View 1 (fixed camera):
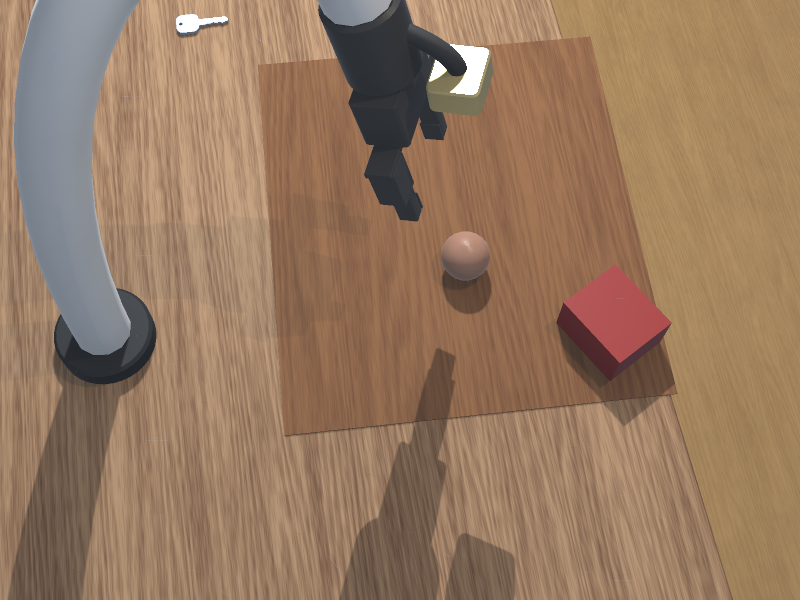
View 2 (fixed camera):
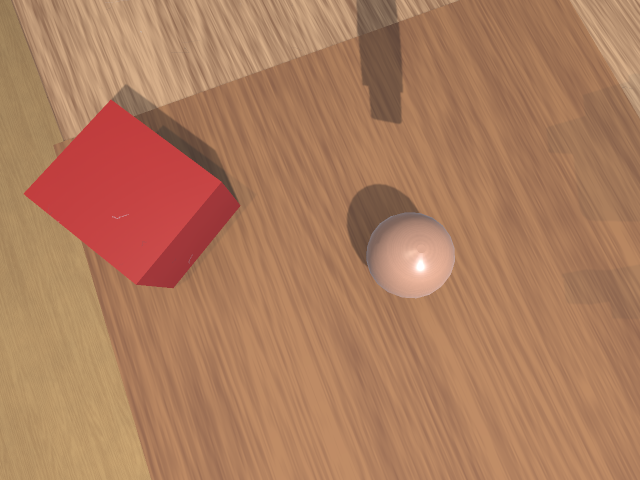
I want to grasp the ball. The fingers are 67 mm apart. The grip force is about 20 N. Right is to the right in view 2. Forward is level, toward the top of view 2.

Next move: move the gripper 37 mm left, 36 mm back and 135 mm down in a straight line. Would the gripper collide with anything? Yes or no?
Yes
